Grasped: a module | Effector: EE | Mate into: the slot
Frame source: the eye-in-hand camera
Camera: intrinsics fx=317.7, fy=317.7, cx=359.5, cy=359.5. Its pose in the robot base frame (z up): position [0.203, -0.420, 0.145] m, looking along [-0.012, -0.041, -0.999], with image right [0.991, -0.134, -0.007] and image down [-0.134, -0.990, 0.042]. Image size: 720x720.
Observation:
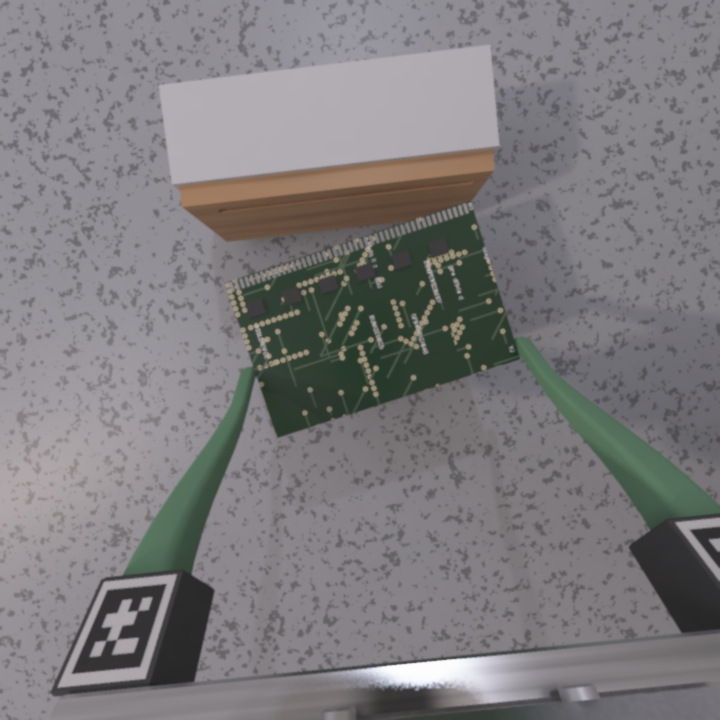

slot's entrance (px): (345, 197)
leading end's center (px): (346, 242)
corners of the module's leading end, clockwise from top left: (230, 280), (464, 202), (462, 204), (232, 281)
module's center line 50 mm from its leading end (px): (388, 371)
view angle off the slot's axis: 65°
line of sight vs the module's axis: 71°
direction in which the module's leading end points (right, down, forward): [-0.31, -0.95, -0.02]
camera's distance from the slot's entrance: 13.4 cm
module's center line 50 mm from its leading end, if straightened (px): (361, 377)
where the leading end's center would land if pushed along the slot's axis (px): (341, 193)
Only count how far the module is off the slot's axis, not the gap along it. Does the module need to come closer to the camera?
No.
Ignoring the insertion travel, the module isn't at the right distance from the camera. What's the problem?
It's too close to the camera.
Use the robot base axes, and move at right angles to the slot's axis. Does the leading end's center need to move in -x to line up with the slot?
no
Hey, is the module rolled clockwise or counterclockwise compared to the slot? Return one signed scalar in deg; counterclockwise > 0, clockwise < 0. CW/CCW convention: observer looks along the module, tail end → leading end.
0
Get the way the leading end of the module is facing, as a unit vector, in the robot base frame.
[-0.18, 0.98, -0.01]
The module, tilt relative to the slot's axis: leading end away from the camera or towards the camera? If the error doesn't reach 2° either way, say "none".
none
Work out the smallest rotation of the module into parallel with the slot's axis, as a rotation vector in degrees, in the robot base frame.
[1, 0, -12]
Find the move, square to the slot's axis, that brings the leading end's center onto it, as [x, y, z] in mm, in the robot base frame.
[1.3, 0.0, -2.8]
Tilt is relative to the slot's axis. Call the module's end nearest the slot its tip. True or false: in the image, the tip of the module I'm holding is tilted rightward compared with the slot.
False
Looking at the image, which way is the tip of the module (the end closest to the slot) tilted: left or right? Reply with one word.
left
